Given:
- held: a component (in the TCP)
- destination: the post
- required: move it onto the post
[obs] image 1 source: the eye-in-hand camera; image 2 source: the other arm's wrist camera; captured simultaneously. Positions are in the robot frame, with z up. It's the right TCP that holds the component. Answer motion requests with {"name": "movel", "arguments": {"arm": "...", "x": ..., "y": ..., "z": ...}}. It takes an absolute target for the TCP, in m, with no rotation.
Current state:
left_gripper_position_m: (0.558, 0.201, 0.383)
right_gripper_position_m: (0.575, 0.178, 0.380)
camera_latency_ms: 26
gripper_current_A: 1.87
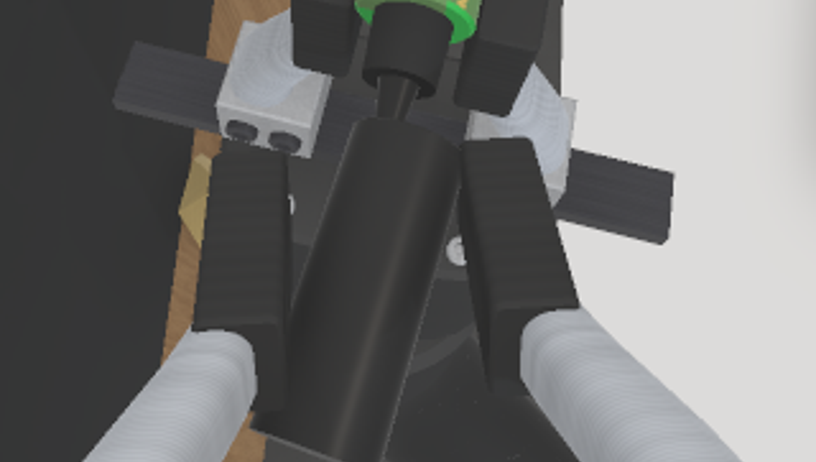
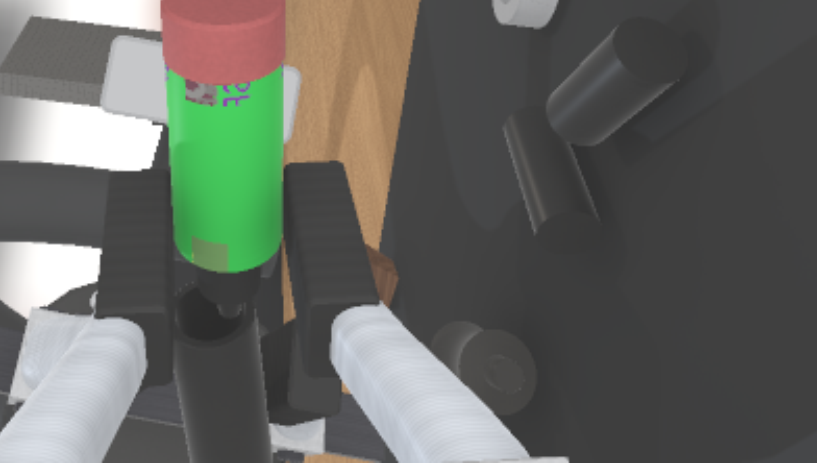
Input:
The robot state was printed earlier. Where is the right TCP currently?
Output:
(0.575, 0.178, 0.380)

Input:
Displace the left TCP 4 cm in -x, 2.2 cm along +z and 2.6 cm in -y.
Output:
{"name": "movel", "arguments": {"arm": "left", "x": 0.518, "y": 0.175, "z": 0.405}}
